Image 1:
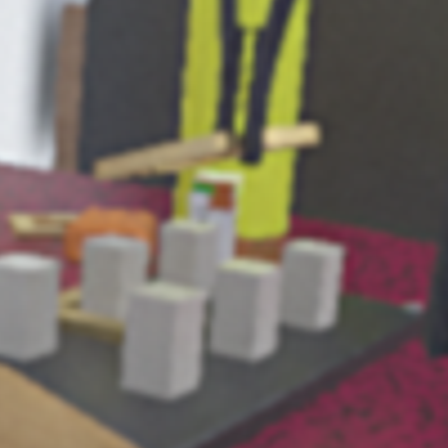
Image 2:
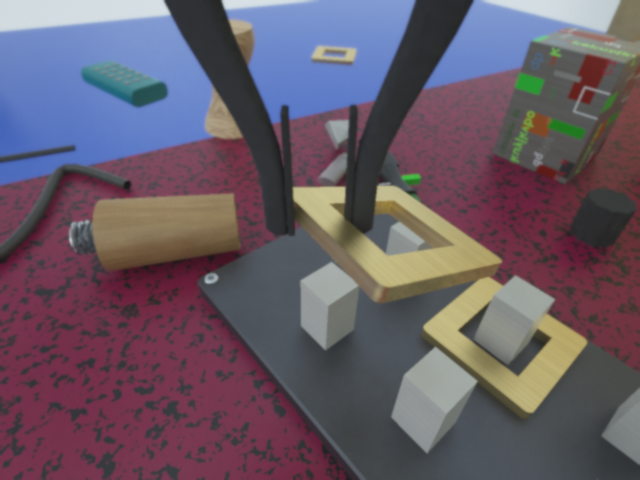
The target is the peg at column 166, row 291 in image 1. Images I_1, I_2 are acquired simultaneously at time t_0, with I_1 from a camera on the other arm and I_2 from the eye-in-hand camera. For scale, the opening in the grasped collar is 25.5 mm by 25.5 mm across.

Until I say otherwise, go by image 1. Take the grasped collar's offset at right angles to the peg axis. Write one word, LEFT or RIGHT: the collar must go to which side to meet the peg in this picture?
LEFT
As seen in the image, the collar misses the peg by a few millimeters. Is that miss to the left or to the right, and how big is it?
To the right, 8.5 mm
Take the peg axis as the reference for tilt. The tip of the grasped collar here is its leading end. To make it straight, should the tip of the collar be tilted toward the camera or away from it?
The tip should be tilted 9° away from the camera.
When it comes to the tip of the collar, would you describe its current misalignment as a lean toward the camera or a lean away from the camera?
Toward
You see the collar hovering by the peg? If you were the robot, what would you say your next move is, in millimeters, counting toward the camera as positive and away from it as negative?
+17.7 mm
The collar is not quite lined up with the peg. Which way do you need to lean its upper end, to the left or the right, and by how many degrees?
To the right, 15°
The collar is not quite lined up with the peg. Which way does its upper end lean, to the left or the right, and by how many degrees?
To the left, 15°
